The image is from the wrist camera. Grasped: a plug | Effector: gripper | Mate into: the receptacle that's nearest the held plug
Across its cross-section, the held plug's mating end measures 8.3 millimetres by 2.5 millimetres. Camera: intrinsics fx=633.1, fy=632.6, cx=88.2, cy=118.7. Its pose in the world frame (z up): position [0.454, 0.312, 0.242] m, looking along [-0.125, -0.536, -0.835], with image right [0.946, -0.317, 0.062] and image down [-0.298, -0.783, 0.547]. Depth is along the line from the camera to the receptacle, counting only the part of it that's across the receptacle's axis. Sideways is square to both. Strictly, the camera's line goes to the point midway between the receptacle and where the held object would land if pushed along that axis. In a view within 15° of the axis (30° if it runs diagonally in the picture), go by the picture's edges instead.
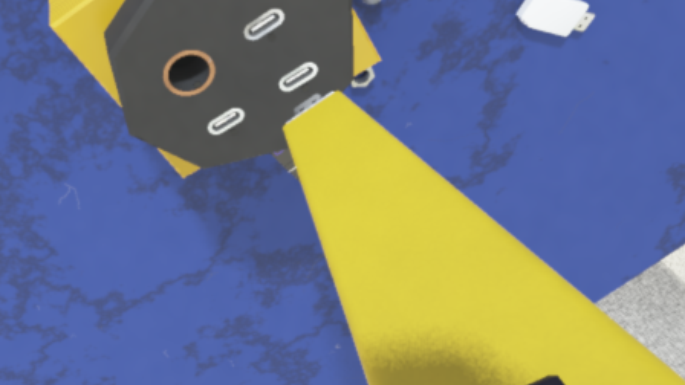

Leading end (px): (307, 104)
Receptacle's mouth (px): (298, 77)
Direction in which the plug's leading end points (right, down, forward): [0.06, -0.39, 0.92]
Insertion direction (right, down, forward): [-0.06, -0.55, 0.83]
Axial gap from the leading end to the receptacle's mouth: 8.7 mm
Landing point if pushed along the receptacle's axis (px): (296, 87)
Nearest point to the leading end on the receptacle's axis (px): (309, 93)
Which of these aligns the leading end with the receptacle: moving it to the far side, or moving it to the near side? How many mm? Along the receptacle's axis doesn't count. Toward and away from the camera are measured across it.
2.9 mm to the near side
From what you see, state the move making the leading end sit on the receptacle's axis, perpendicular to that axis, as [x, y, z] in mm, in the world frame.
[1.0, 3.4, 0.0]
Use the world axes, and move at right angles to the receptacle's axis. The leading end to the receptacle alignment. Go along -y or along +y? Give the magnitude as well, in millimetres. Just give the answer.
3.4 mm +y
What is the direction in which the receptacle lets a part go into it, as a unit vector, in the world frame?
[0.00, 0.00, -1.00]
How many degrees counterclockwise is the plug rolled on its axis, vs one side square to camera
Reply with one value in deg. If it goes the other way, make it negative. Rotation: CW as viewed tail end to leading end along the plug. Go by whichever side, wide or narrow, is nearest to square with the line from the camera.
2
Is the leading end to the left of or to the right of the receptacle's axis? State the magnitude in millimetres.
2.0 mm left
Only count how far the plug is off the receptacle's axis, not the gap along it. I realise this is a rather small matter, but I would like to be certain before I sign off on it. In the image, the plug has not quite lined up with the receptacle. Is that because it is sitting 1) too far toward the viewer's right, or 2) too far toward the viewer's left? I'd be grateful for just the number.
2
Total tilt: 12°
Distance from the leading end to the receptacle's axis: 3.5 mm
